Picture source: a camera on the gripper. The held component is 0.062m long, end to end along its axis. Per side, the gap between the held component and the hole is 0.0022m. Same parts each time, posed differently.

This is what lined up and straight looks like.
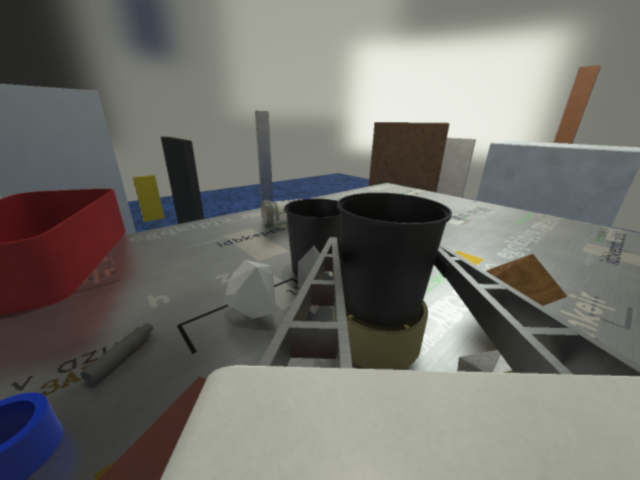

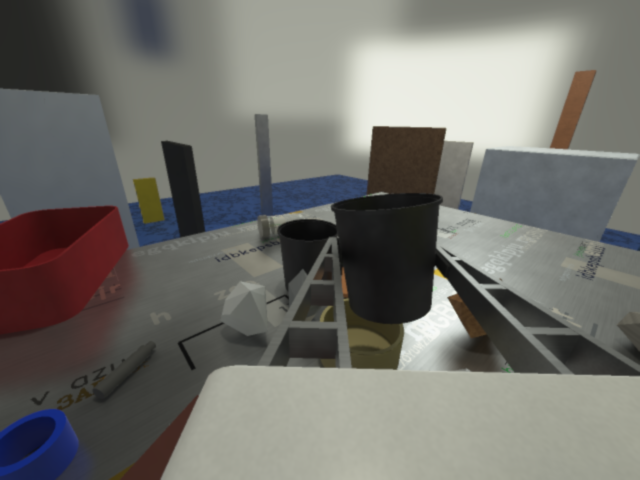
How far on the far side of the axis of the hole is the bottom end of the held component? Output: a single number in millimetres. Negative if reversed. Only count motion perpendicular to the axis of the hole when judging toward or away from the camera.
-10
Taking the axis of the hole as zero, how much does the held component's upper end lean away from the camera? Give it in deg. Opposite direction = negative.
6
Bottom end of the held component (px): [388, 301]
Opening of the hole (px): [361, 322]

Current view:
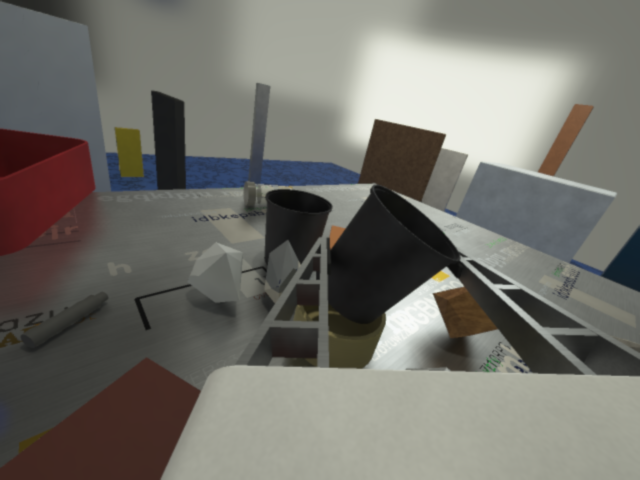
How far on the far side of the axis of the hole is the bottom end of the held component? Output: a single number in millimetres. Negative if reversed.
3
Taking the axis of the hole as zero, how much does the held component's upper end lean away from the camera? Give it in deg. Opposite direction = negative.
0
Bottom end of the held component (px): [347, 290]
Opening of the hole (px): [342, 305]
